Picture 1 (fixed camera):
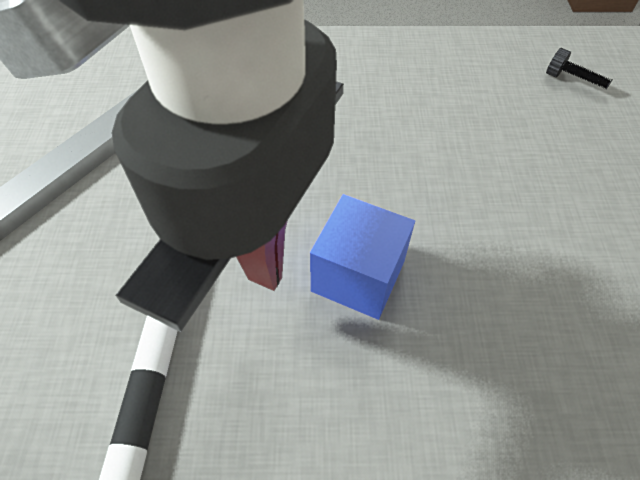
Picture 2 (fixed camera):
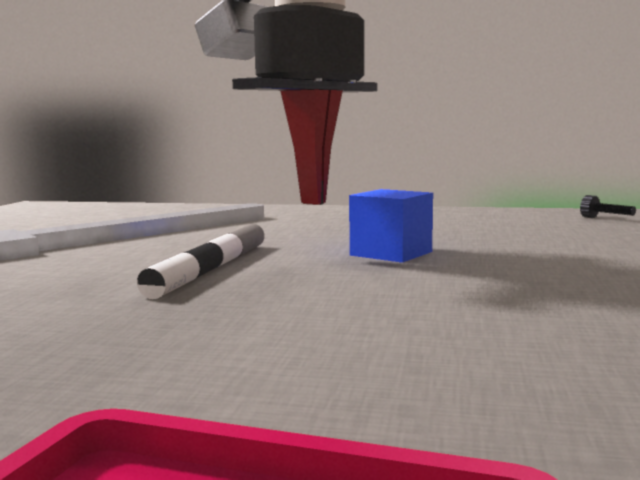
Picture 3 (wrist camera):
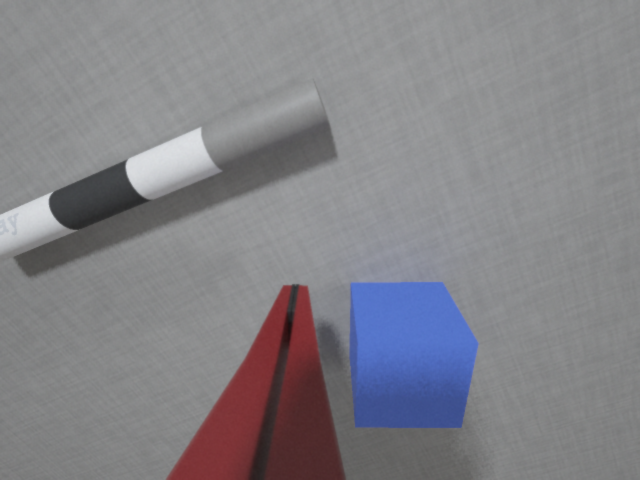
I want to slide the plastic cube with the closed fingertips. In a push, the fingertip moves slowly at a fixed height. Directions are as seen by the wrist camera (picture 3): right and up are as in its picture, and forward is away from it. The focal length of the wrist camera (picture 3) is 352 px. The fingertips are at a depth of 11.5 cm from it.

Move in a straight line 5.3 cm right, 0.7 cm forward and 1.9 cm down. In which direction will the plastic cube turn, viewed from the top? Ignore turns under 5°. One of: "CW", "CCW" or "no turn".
CW

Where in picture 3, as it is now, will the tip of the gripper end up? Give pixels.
[452, 352]

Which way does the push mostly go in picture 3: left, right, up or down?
right

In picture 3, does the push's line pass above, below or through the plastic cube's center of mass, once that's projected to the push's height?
Above it

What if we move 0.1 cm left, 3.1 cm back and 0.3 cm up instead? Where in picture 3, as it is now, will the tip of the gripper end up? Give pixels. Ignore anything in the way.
[281, 310]
